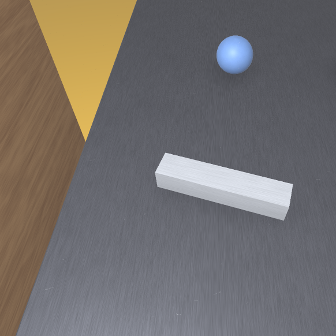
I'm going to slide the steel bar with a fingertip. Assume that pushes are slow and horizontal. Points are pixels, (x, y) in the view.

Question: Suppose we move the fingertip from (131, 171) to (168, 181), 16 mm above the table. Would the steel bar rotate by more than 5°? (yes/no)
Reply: no
